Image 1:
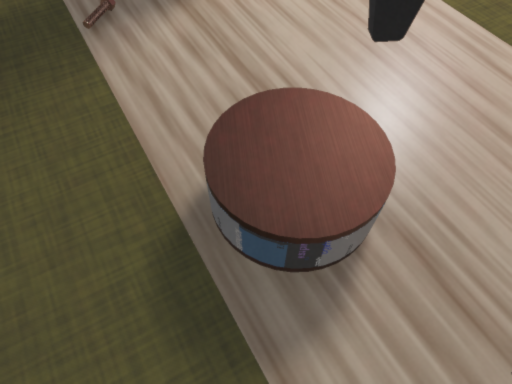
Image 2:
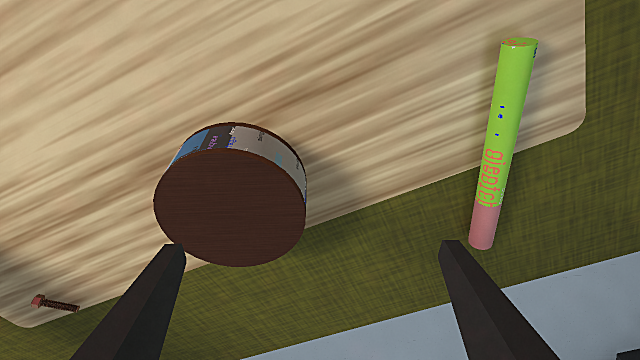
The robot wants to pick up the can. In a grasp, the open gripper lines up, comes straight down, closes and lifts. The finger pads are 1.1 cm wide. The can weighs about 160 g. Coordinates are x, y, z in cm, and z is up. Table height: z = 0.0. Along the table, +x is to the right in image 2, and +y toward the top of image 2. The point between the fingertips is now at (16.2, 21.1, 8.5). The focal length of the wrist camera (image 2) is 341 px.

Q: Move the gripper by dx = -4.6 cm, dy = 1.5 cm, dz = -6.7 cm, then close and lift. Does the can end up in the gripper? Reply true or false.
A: false
